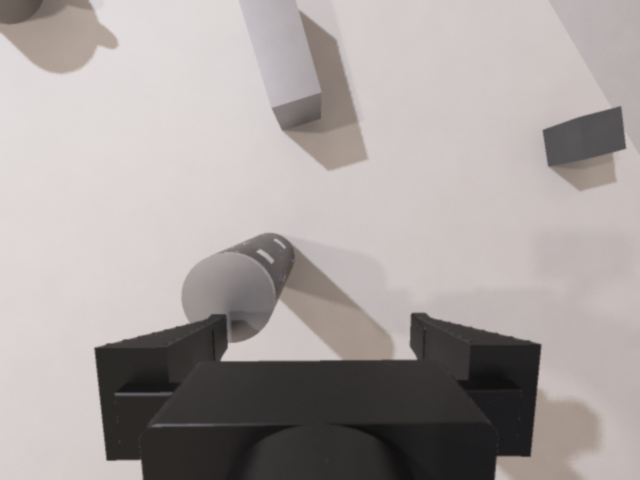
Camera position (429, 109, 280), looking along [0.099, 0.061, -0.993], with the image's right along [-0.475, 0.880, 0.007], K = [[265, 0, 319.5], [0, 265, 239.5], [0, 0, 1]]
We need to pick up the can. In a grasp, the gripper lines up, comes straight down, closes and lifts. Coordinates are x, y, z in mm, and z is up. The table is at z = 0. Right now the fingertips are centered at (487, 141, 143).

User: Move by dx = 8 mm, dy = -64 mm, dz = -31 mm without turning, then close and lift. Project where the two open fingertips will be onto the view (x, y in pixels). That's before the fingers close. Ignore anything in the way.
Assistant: (150, 275) and (303, 274)

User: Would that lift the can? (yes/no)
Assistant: yes
